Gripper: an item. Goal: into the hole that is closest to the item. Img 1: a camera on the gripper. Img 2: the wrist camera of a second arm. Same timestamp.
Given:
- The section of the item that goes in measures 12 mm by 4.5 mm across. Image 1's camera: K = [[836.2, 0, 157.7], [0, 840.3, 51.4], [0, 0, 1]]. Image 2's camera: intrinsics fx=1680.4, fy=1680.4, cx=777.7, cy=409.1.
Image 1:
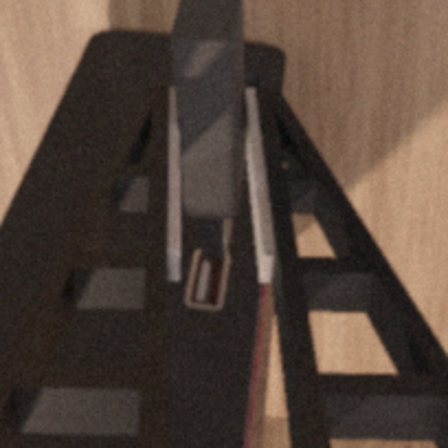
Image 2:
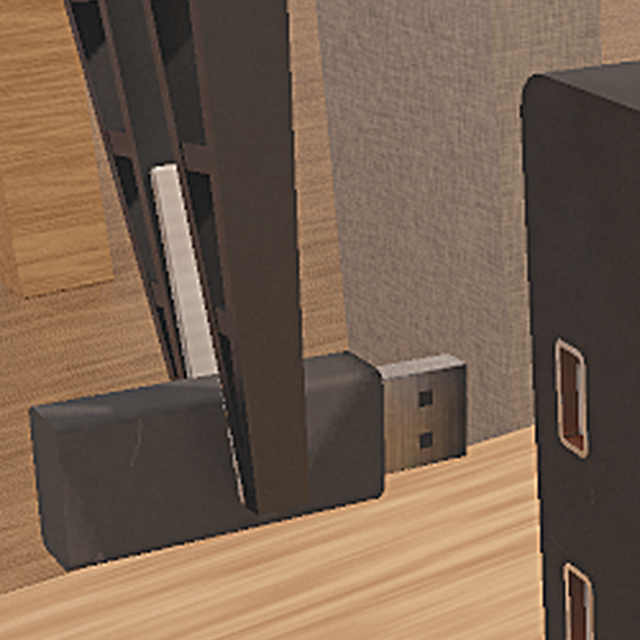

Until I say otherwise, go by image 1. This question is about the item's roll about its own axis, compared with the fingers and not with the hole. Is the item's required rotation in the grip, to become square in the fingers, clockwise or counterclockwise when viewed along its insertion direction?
Counterclockwise

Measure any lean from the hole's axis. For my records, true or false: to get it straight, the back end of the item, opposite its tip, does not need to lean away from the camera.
False

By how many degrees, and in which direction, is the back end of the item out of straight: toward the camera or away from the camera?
4°, toward the camera

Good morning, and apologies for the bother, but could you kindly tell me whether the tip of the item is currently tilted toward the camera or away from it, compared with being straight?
Away

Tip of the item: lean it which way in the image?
Left

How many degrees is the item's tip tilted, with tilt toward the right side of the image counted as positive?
3°

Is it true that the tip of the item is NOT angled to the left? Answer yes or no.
yes

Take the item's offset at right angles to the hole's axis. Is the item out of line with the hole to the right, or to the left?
right

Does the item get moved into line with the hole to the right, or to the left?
left

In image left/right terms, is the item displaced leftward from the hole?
No

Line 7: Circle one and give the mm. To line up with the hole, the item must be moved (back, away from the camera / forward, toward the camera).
Back, away from the camera, 2.4 mm
